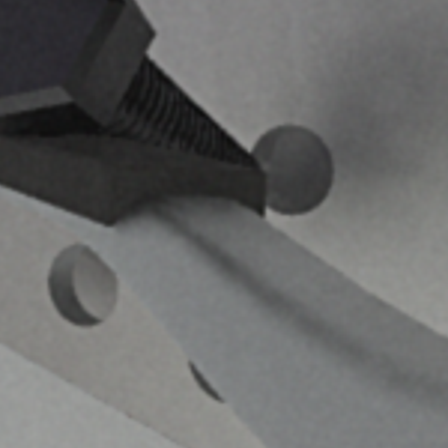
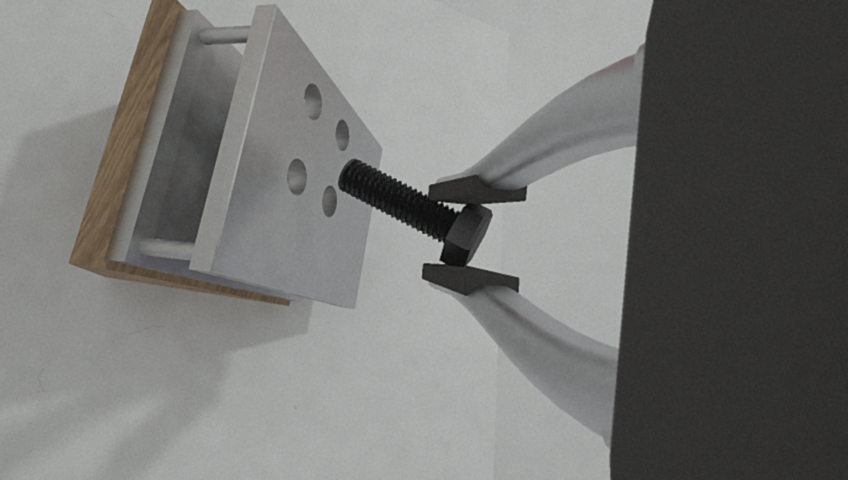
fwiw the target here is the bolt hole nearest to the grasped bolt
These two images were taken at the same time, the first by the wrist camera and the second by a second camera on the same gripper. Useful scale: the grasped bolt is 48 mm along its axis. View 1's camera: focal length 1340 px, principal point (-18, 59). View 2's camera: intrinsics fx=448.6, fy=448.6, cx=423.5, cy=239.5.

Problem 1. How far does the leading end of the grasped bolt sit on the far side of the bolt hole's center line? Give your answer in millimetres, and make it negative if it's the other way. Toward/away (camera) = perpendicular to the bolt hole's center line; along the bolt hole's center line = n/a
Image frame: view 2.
+1.7
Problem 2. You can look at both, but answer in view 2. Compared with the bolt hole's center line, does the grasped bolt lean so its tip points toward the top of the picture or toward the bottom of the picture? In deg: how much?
Up, 23°
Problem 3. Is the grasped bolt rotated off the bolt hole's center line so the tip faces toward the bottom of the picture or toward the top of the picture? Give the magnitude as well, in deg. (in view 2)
Up, 23°
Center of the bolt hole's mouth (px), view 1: (289, 170)
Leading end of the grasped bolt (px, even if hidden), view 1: (220, 189)
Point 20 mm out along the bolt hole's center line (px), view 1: (224, 175)
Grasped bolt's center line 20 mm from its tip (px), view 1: (150, 128)
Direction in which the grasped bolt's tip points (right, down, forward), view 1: [0.54, 0.42, 0.73]
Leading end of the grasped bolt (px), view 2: (347, 174)
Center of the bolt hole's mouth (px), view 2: (297, 177)
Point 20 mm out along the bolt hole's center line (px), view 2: (352, 179)
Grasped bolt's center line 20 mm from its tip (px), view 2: (399, 201)
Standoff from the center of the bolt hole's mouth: 17.6 mm
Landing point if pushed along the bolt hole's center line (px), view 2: (300, 171)
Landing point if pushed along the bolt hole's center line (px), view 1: (278, 183)
